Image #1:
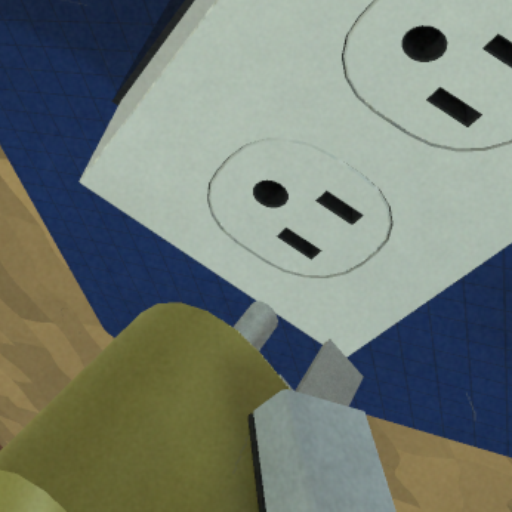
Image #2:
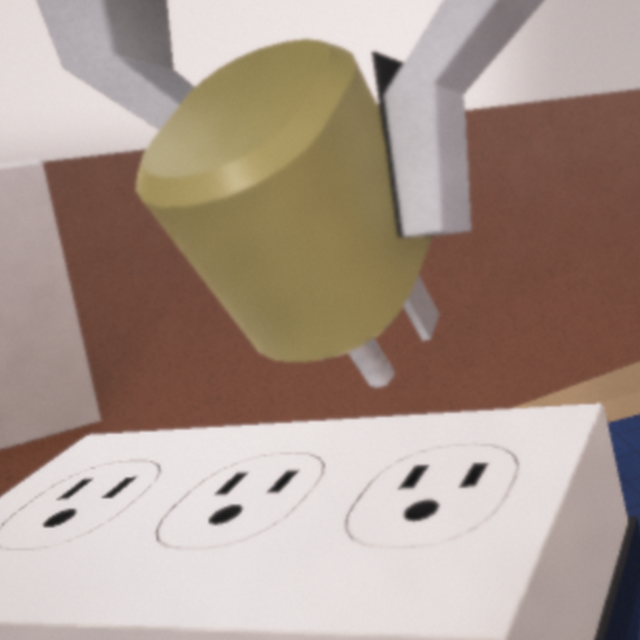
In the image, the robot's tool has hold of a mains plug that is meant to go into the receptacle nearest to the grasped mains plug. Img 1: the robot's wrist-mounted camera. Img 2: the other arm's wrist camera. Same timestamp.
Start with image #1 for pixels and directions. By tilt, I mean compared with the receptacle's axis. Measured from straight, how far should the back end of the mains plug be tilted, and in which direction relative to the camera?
11.6°, away from the camera
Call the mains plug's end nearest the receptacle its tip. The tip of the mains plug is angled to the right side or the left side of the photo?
It is angled to the right side.
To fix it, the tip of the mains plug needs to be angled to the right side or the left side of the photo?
It needs to be angled to the left side.
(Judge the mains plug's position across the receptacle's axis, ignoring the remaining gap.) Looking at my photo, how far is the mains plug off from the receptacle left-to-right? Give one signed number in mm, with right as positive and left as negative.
+1.6 mm
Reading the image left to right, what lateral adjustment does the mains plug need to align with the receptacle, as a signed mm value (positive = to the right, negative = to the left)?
-1.6 mm
